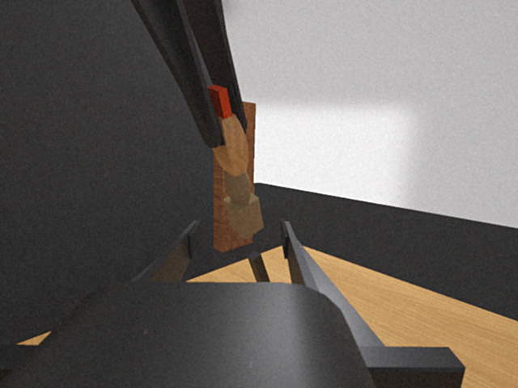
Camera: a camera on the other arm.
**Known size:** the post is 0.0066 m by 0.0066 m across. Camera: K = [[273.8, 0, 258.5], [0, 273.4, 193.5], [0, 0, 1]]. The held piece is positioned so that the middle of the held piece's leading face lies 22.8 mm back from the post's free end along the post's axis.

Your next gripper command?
Tilt the held piece's tail end 5° left and 15° away from the camera, pivoting on its leading end. Turn it 4° counterclockwise, as seen from its tail end. Shift the held piece 1.8 mm left and 3.8 mm away from the camera. Then slide it straight on.
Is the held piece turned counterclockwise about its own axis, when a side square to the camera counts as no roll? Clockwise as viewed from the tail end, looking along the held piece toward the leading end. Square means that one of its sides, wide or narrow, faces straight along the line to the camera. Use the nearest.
Yes
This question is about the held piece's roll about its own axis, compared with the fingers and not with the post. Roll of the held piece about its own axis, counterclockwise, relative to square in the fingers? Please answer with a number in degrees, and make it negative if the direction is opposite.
-16
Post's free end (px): [253, 255]
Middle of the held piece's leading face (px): [247, 227]
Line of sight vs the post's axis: 55°
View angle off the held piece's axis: 46°
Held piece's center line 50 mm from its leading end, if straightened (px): [219, 148]
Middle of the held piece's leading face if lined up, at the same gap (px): [243, 225]
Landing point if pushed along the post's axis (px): [257, 257]
